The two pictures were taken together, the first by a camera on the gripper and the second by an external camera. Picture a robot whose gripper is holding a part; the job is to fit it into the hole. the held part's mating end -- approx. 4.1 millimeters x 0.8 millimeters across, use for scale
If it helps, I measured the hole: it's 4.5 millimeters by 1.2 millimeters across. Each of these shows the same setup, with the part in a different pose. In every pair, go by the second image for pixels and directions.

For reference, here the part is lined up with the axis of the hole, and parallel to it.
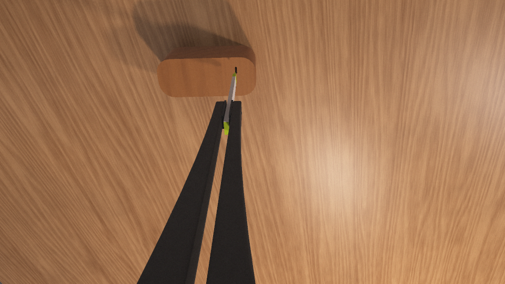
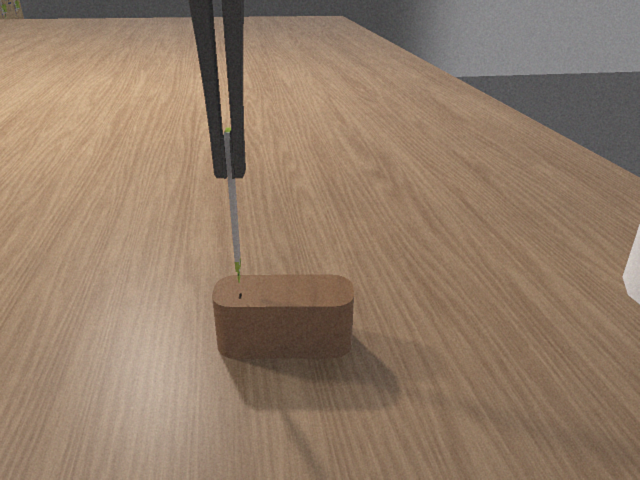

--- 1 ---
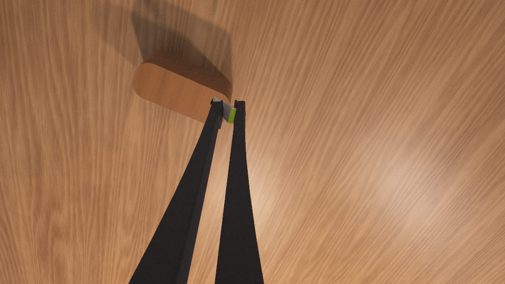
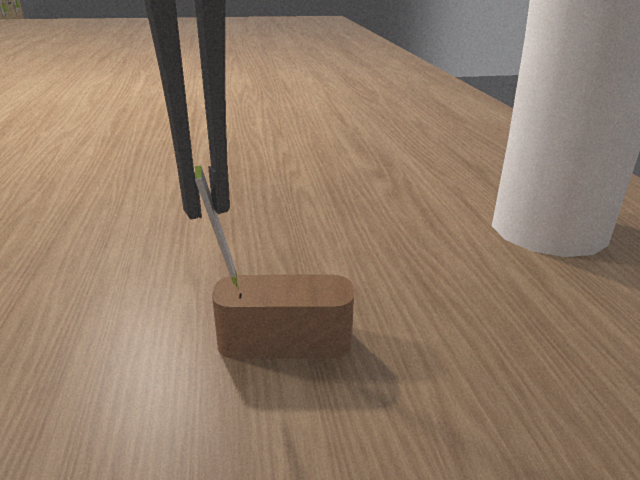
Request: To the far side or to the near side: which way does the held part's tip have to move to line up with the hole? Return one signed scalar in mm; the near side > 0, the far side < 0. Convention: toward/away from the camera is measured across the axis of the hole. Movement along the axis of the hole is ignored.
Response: -5.4
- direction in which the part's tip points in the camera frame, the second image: [0.08, 0.63, 0.77]
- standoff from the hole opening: 8.0 mm

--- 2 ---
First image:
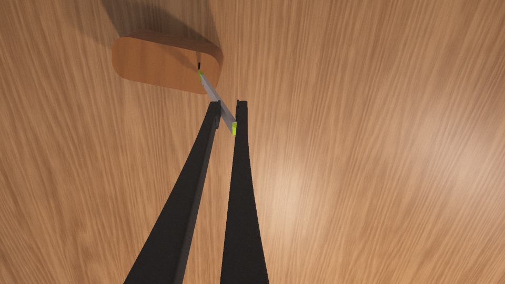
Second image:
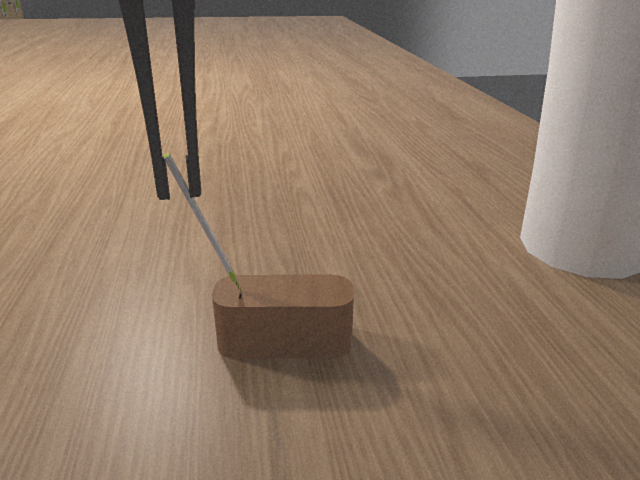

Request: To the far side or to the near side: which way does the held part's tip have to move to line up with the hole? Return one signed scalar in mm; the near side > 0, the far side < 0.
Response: 3.6
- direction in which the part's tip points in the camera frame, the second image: [0.37, 0.82, 0.44]
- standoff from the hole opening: 0.3 mm

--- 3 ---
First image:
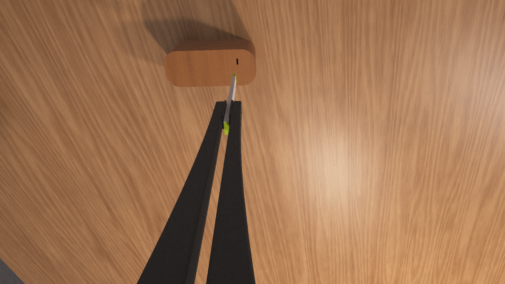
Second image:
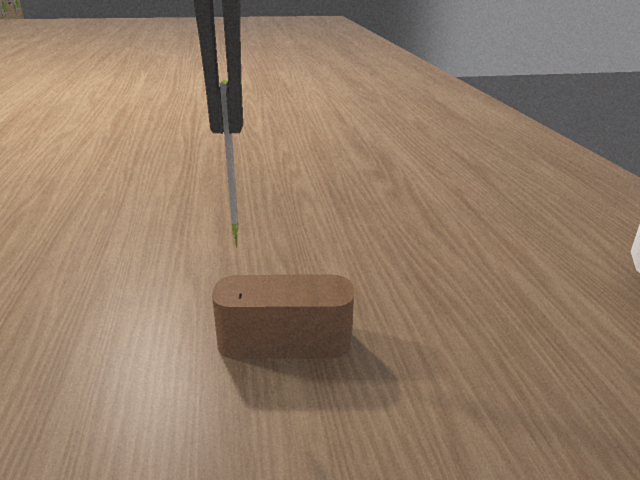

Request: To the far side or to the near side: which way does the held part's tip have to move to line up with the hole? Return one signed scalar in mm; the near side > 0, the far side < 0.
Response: 0.2
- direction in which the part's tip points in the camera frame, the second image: [-0.01, 0.88, 0.48]
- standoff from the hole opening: 26.1 mm

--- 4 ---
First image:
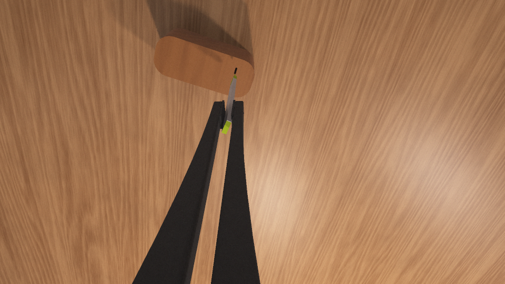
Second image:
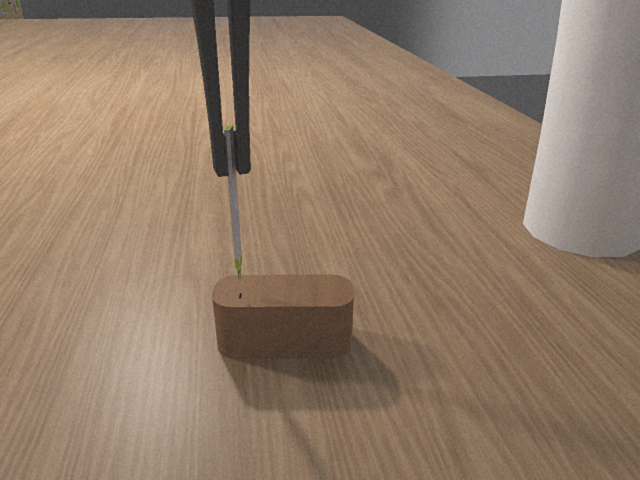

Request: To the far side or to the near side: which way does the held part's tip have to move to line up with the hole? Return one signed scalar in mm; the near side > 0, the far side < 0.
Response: 1.1
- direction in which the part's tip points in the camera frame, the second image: [-0.01, 0.88, 0.47]
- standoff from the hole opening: 8.0 mm

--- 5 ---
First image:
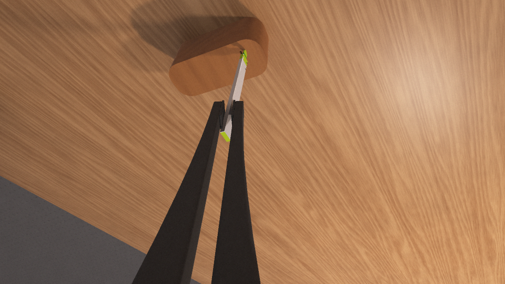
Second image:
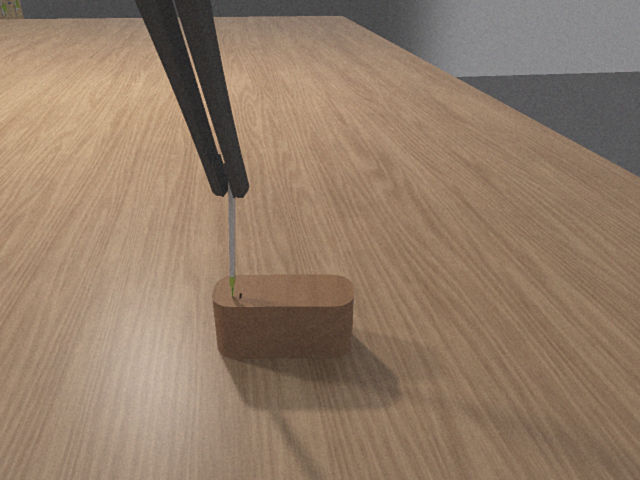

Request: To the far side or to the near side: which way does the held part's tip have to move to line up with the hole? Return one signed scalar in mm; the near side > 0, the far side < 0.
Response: -0.6
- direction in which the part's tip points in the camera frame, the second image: [-0.07, 0.88, 0.46]
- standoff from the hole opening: 0.2 mm
